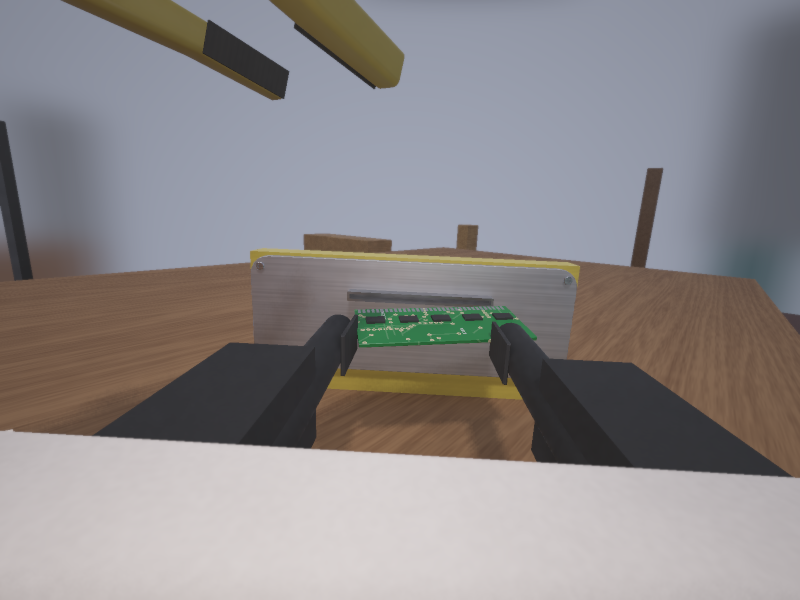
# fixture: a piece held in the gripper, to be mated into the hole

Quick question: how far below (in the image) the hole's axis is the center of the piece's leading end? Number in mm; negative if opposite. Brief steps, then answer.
Leading end at [432, 309], hole at [419, 299]
Gap along the axis ≈ 18.5 mm
Pushed straight in, it lands at [431, 300]
Its miss has a component of 0.3 px toward the bottom of the picture
Scale that way ≈ 1.94 px/mm
Offset = 0.3 / 1.94 = 0.2 mm
So: 0.2
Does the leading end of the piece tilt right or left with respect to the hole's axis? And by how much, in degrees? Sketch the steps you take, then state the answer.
Leading end at [432, 309]
30 mm back along its center line: [450, 340]
If it were straight, that would be at [434, 328]
The difference has a component of 16.4 px right
At about 2.62 px/mm, that's 16.4 / 2.62 = 6.3 mm
Its tail end leans asin(6.3 / 30) = 12° that way, so its leading end points left
So: Left, 12°
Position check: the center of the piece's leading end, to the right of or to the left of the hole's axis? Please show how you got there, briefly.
Leading end at [432, 309], hole at [419, 299]
Gap along the axis ≈ 18.5 mm
Pushed straight in, it lands at [431, 300]
Its miss has a component of 11.5 px right
Scale that way ≈ 1.99 px/mm
Offset = 11.5 / 1.99 = 5.8 mm
So: Right
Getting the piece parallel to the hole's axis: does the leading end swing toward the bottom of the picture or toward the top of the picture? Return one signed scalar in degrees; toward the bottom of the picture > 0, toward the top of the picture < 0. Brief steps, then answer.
Leading end at [432, 309]
30 mm back along its center line: [450, 340]
If it were straight, that would be at [434, 328]
The difference has a component of 12.9 px toward the bottom of the picture
At about 2.49 px/mm, that's 12.9 / 2.49 = 5.2 mm
Its tail end leans asin(5.2 / 30) = 10° that way, so its leading end points toward the top of the picture
So: 10
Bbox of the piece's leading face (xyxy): [357, 305, 502, 312]
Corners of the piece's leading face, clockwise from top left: [357, 309], [502, 305], [501, 308], [357, 312]
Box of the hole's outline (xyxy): [350, 294, 489, 305]
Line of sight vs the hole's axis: 13°
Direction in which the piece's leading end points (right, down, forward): [-0.17, -0.39, 0.91]
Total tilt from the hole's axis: 16°
